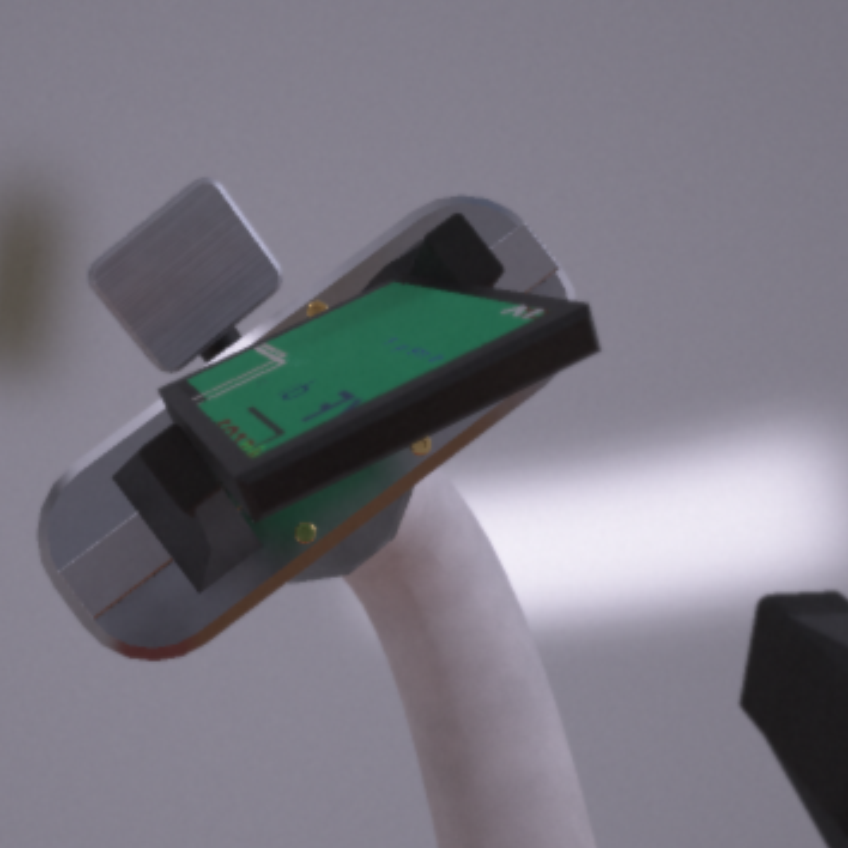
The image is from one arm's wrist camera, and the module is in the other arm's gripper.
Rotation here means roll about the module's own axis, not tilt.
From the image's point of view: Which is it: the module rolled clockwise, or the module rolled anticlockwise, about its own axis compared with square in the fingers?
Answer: clockwise

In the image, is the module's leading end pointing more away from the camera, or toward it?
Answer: toward
